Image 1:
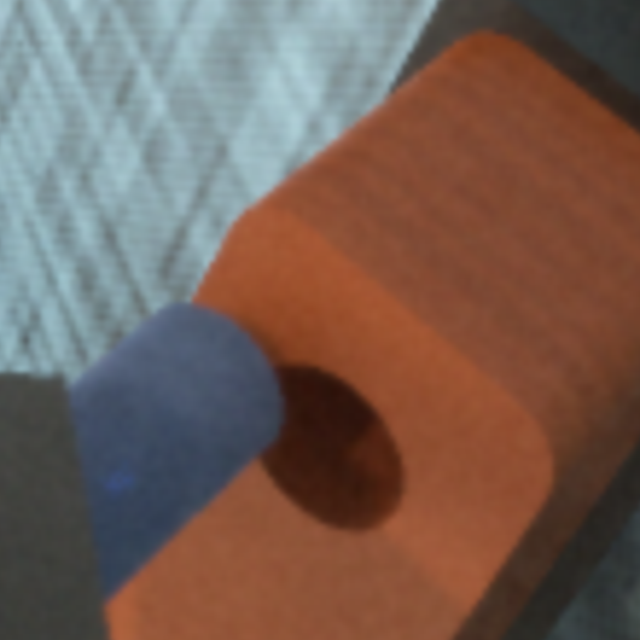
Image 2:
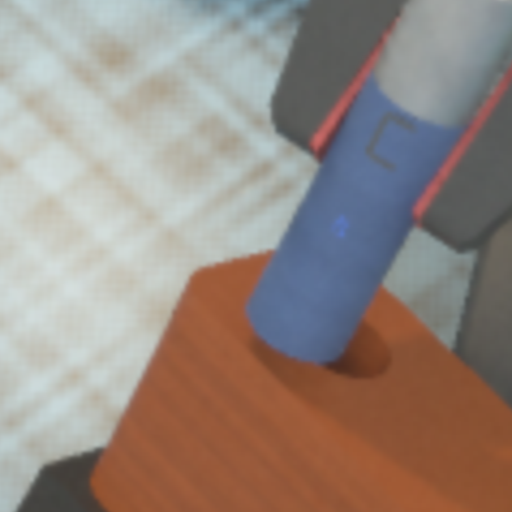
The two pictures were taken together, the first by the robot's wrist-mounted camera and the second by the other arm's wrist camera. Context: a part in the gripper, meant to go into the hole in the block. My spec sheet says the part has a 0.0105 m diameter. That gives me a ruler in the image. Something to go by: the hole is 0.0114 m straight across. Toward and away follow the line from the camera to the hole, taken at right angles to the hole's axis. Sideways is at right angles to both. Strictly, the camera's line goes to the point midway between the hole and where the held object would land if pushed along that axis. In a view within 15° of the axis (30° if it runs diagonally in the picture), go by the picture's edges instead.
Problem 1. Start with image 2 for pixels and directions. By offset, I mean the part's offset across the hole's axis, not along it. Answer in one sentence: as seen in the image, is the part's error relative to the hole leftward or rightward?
Its error is leftward.
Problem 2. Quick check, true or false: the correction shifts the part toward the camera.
False
